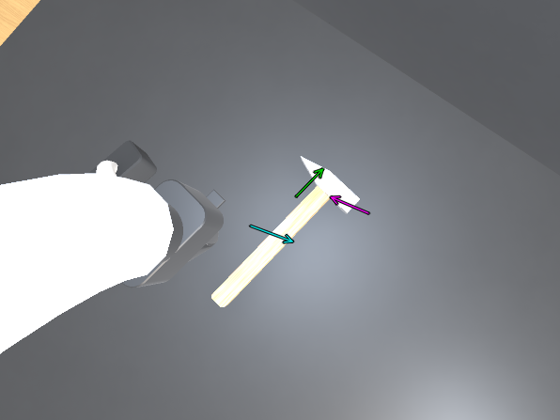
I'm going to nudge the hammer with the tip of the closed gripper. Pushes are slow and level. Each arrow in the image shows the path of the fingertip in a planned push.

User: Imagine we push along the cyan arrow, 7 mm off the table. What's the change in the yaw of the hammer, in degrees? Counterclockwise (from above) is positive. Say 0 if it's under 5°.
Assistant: 25
